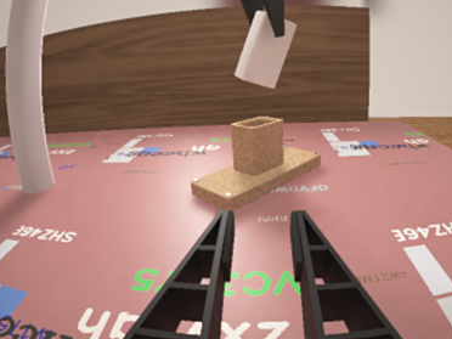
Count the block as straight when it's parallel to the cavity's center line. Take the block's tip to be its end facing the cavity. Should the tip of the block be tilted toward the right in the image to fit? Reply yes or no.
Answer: yes
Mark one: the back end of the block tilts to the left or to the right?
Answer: right
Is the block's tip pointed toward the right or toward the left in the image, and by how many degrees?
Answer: Toward the left, 21°
